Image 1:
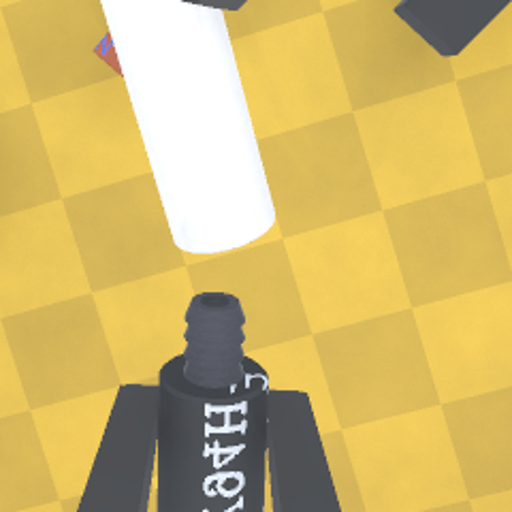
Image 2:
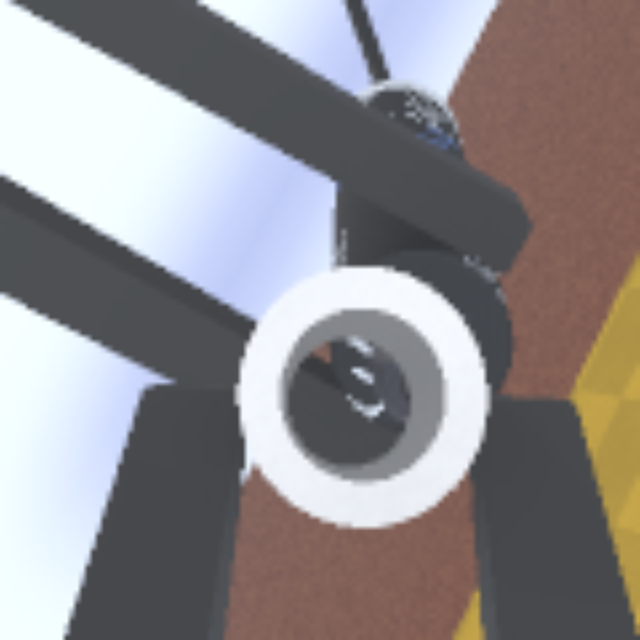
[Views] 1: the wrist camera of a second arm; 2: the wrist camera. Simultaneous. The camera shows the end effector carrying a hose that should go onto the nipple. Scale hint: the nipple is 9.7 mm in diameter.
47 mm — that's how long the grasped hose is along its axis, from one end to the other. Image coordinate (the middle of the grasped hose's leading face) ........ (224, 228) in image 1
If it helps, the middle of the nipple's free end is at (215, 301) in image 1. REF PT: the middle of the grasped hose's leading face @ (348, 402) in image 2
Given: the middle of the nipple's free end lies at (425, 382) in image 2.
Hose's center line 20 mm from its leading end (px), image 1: (188, 100)
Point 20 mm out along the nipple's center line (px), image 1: (218, 177)
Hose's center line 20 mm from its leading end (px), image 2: (353, 399)
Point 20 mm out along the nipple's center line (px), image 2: (434, 456)
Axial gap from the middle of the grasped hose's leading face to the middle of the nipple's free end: 14.2 mm
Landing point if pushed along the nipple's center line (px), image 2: (349, 353)
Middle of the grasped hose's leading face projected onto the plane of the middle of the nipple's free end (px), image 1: (222, 320)
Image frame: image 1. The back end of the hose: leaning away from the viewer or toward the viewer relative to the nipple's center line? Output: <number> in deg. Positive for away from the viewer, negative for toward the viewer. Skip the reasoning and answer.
-7.8
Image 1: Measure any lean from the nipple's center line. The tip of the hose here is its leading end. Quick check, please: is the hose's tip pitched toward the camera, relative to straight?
No
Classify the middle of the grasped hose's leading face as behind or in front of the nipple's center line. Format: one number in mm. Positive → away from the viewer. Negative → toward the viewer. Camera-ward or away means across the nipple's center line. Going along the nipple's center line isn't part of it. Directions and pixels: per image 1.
-7.2
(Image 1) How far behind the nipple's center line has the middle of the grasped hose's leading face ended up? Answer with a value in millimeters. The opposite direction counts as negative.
-7.2
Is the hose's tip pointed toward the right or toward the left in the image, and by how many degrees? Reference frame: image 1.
Toward the right, 15.9°
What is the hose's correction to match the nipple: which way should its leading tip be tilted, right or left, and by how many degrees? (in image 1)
Left, 15.9 degrees
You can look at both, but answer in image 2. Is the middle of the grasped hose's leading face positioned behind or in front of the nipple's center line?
In front
